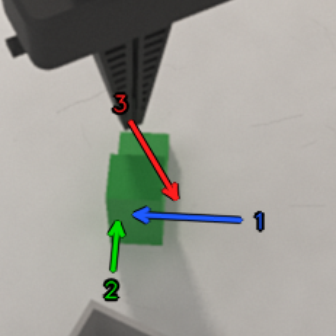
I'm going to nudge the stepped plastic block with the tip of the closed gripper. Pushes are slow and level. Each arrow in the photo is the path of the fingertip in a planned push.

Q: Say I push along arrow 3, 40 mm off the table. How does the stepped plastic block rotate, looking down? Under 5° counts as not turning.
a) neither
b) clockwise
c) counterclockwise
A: b

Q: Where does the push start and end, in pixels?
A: From [130, 122] to [175, 197]
